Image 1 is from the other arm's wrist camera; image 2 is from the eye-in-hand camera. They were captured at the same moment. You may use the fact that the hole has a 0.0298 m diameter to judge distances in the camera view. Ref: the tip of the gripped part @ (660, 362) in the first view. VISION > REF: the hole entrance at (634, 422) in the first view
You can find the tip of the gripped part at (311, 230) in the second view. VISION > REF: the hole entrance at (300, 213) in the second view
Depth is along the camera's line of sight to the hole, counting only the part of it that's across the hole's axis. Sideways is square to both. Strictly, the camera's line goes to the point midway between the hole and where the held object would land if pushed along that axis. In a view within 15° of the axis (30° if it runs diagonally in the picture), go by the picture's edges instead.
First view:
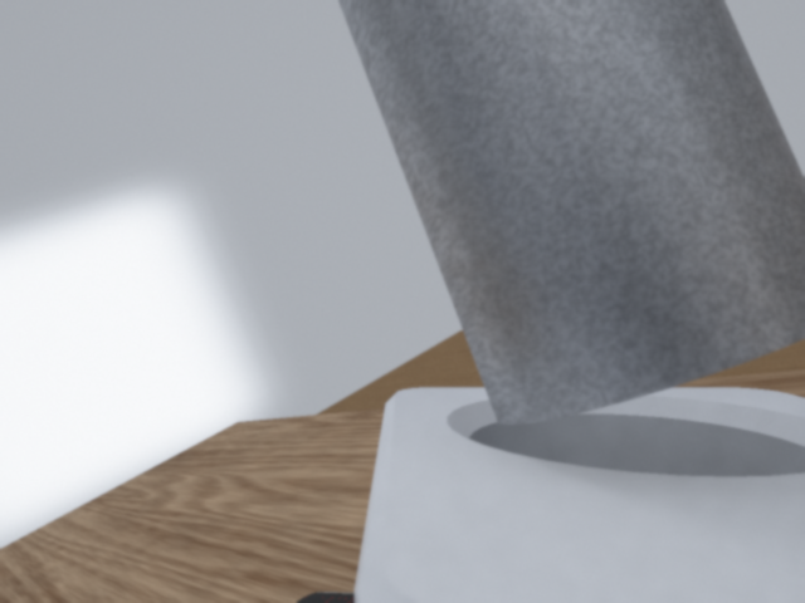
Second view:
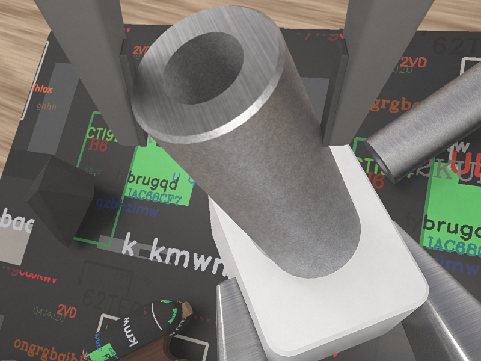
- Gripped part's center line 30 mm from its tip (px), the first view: (518, 16)
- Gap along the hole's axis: 6.3 mm
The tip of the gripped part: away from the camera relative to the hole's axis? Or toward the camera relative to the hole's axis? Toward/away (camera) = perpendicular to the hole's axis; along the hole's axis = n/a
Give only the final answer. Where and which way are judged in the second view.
Toward
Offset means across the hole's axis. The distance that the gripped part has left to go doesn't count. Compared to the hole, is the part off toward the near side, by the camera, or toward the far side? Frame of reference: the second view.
Toward the near side, 7.1 mm.
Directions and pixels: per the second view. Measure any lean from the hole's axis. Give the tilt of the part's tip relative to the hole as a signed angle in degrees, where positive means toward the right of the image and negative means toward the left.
+20°
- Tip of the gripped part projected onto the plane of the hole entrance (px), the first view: (660, 444)
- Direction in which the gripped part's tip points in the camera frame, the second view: [0.36, 0.45, 0.82]
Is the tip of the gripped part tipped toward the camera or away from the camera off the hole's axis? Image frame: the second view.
Away
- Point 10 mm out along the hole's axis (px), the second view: (304, 198)
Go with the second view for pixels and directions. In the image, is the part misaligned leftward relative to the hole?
No
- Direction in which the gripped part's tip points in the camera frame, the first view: [0.34, 0.93, -0.10]
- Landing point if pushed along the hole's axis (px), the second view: (308, 239)
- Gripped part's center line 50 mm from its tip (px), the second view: (250, 139)
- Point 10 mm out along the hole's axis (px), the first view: (635, 311)
